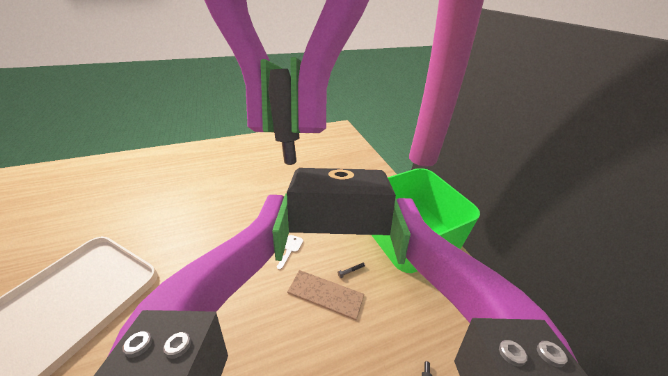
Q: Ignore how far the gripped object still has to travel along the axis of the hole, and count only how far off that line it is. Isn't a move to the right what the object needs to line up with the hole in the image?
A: Yes
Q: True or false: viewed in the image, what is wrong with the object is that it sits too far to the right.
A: False
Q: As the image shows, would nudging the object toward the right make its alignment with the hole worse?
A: No
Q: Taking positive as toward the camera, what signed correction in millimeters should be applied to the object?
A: +3 mm
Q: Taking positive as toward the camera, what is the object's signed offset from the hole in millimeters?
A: -3 mm
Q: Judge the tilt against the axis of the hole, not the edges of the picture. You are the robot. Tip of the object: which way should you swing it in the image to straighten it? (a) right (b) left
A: b
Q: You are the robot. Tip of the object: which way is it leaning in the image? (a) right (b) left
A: a
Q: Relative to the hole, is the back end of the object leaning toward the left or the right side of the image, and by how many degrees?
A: Toward the left side, 4 degrees
